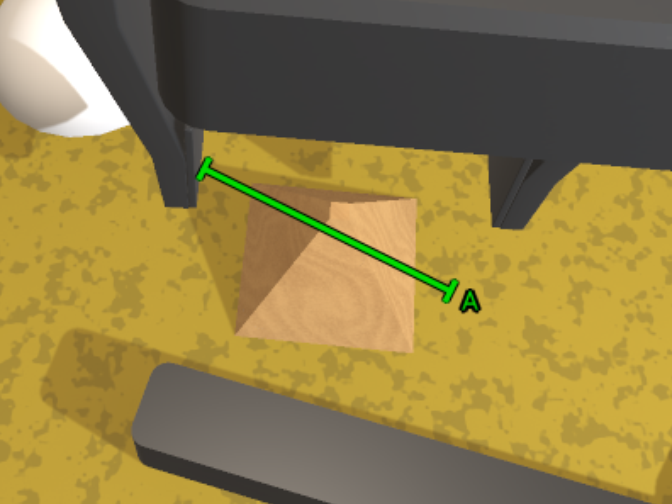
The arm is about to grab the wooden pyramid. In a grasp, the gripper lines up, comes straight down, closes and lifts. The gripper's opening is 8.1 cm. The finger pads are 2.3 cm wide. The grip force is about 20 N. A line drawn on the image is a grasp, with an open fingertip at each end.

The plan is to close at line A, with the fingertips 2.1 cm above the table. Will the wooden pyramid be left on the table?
Yes.
